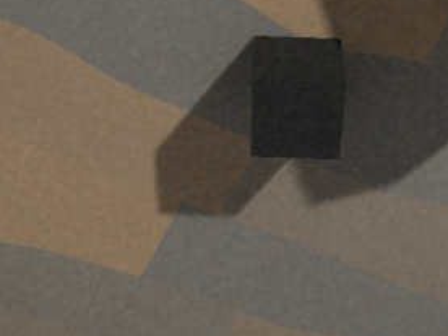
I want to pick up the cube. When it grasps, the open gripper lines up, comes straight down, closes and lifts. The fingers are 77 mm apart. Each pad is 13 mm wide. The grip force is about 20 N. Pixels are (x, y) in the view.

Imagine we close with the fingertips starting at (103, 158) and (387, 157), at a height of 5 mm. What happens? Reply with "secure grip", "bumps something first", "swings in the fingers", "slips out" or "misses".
misses
